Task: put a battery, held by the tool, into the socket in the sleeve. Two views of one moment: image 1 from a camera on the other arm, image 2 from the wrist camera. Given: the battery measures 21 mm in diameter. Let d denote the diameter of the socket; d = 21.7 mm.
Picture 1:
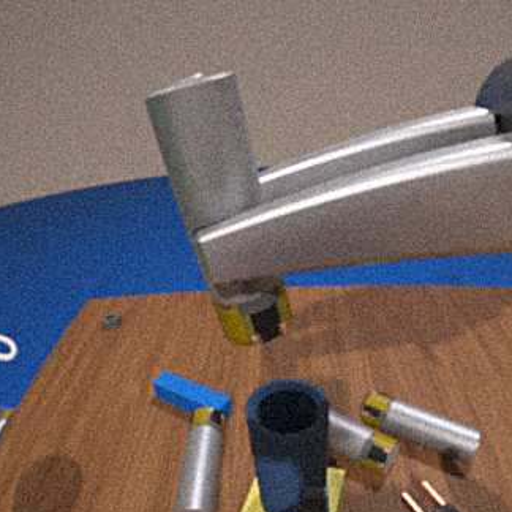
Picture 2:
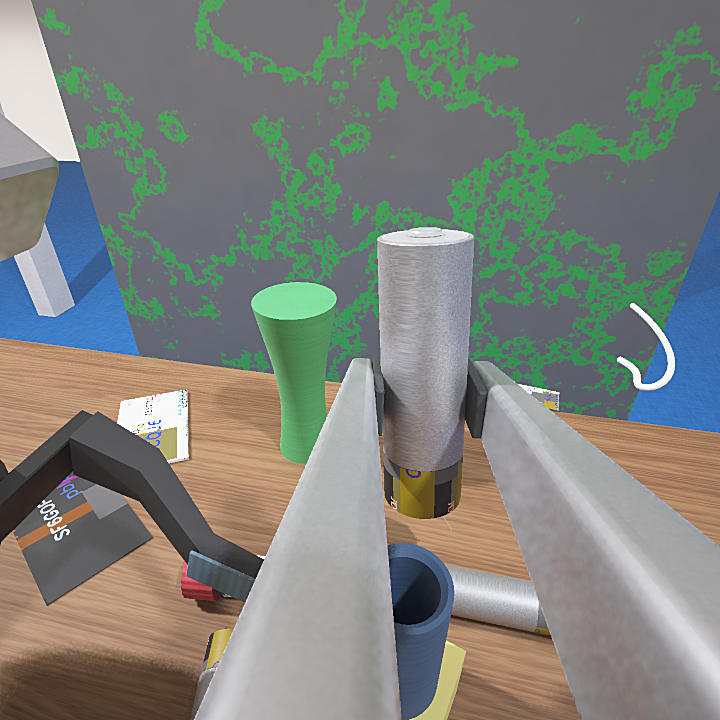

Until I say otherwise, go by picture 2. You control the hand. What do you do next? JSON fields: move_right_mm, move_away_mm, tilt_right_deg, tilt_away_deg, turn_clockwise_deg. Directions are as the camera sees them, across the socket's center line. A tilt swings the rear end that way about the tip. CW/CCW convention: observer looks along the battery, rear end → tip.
{"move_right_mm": -2.2, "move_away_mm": -7.2, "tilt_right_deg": 4, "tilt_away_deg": -9, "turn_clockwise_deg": 0}
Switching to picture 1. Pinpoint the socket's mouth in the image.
(287, 406)
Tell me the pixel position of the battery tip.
(257, 323)
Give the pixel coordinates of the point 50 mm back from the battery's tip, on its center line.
(210, 161)
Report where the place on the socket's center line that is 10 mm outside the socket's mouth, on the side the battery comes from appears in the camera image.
(285, 384)
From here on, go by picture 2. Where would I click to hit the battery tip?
(422, 493)
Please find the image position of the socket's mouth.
(405, 585)
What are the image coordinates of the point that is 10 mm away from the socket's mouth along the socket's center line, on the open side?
(407, 565)
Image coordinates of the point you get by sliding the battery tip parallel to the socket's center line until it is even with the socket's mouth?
(414, 564)
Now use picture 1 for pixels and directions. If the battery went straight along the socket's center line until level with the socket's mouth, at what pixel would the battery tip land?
(266, 403)
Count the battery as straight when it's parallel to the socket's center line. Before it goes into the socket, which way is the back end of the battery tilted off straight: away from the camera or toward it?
The back end is tilted 4° toward the camera.
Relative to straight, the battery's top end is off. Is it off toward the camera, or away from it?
toward
